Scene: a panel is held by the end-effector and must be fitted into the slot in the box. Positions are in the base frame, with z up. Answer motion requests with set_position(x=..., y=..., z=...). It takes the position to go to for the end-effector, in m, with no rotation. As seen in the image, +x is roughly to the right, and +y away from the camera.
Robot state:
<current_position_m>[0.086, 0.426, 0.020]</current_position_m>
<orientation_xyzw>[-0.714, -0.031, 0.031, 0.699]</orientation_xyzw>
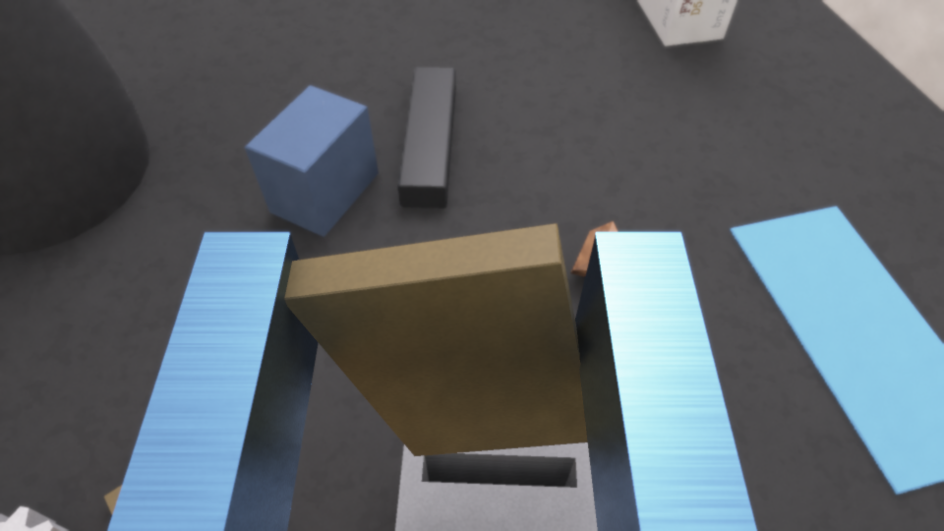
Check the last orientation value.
[-0.714, -0.031, 0.031, 0.699]

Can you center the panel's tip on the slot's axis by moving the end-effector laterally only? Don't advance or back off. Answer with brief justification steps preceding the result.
Now at [0.086, 0.426, 0.020]
Move by [0.000, 0.003, 0.000]
x: 0.086 + 0.000 = 0.086
y: 0.426 + 0.003 = 0.429
z: 0.020 + 0.000 = 0.020
Answer: set_position(x=0.086, y=0.429, z=0.020)
